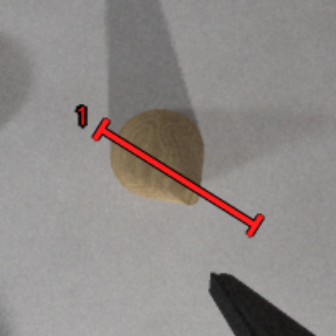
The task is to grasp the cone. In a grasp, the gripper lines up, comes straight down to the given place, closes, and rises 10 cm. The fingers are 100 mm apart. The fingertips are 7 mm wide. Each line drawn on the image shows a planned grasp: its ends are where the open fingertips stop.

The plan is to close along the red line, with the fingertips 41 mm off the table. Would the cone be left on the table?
No
